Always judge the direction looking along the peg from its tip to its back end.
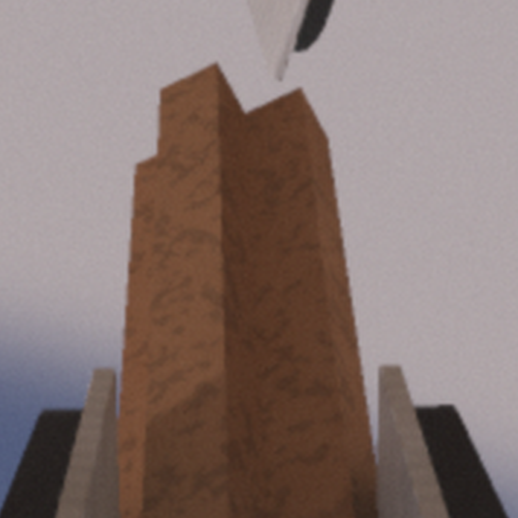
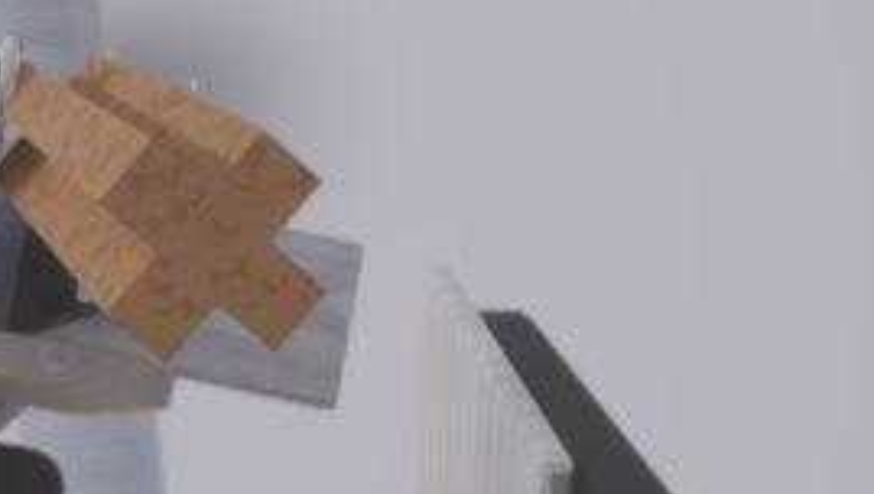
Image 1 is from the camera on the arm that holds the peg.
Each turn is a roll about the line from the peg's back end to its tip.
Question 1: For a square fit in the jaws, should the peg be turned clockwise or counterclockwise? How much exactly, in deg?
counterclockwise, 26.3 degrees
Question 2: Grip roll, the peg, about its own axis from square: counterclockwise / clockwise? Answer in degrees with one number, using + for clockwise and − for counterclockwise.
26.3
